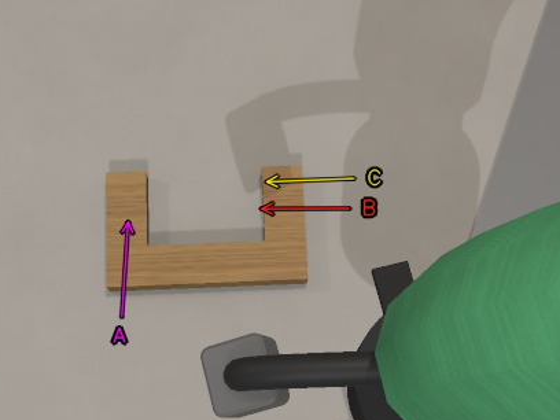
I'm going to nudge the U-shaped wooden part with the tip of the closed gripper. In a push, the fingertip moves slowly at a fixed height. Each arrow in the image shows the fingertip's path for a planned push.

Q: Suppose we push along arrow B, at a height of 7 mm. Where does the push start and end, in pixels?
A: From [349, 208] to [261, 208]

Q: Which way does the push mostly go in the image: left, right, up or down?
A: left

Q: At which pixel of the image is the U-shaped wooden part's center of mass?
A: [206, 240]

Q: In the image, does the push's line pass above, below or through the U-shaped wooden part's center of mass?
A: Above it

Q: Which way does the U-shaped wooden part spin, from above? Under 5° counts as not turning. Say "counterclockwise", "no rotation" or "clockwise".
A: counterclockwise
